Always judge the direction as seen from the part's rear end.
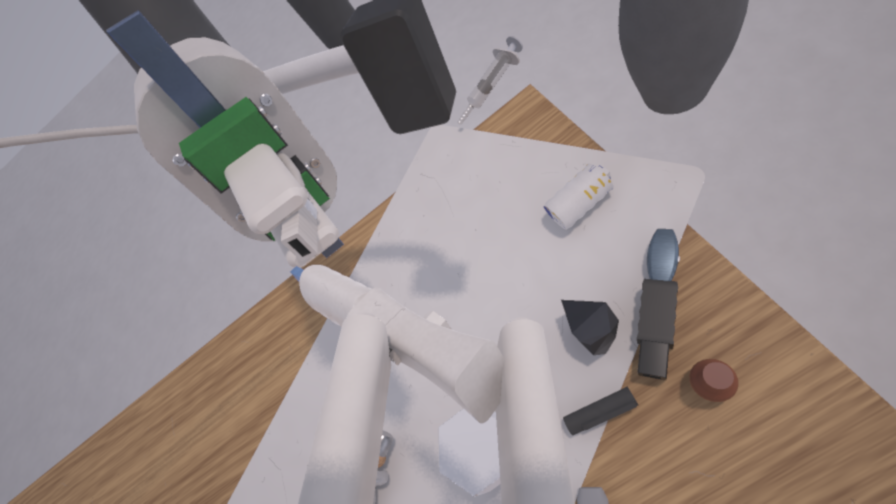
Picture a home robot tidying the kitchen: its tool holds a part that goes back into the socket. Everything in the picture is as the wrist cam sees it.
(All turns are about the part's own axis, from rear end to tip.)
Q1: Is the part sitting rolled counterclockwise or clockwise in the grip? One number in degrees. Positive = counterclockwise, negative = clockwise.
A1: 36
